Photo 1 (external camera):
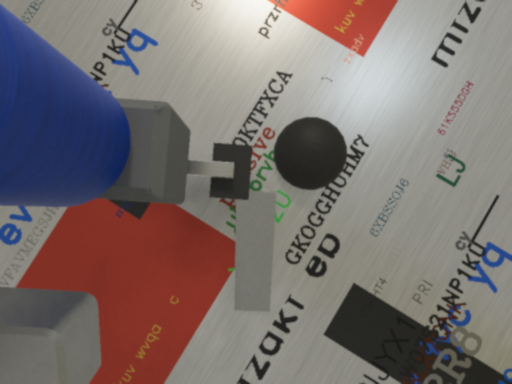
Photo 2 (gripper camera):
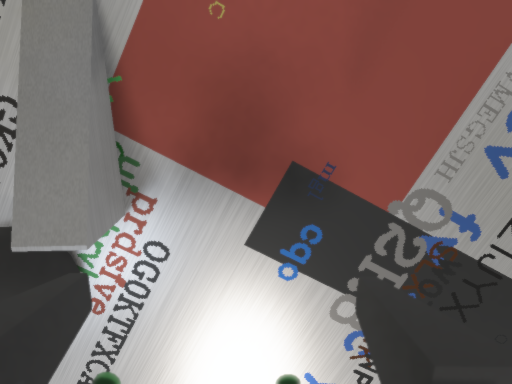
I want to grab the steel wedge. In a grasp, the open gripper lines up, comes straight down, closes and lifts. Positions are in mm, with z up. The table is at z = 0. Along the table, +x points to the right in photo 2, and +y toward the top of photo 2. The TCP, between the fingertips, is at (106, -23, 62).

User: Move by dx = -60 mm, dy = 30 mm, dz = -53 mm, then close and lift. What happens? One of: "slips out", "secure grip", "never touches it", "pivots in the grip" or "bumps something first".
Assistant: secure grip
